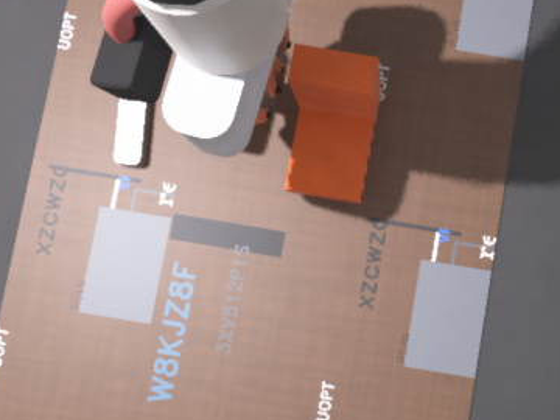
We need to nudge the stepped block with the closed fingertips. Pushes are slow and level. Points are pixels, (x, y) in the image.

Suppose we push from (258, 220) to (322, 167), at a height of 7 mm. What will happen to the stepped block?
It slides, and turns counterclockwise by about 10° (seen from above).
